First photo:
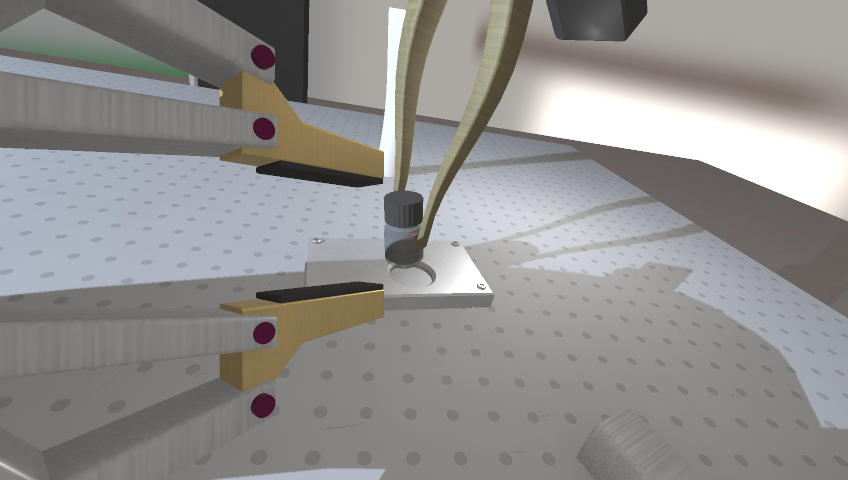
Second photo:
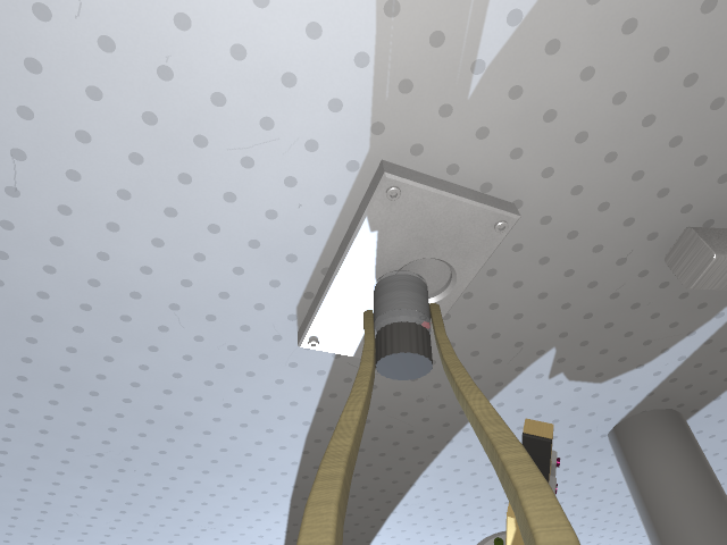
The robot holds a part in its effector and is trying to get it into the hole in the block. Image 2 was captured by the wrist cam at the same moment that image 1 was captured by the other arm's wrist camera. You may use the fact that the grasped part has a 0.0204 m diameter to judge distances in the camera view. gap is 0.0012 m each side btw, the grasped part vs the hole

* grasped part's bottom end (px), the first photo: [404, 260]
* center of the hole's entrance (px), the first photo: [411, 272]
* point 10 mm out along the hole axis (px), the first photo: [414, 256]
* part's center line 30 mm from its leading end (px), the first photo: [403, 208]
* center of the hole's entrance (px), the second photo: [424, 282]
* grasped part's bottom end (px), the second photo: [400, 283]
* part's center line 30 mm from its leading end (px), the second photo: [403, 351]
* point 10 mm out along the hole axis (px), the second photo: [428, 301]
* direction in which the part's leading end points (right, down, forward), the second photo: [0.02, -0.77, 0.64]
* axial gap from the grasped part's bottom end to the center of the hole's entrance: 1.4 mm
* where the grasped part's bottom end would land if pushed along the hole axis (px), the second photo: [399, 281]
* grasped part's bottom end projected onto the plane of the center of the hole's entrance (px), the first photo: [404, 262]

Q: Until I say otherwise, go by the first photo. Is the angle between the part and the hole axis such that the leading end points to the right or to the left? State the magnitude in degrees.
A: right, 9 deg

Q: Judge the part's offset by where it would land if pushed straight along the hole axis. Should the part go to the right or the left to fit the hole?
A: It should go to the right.

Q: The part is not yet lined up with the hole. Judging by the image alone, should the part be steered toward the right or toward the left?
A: Toward the right

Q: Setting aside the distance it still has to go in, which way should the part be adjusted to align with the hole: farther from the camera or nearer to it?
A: Nearer

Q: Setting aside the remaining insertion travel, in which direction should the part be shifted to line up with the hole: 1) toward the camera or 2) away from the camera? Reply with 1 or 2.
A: 1

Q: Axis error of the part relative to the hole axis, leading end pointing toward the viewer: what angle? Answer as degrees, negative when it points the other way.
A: 0
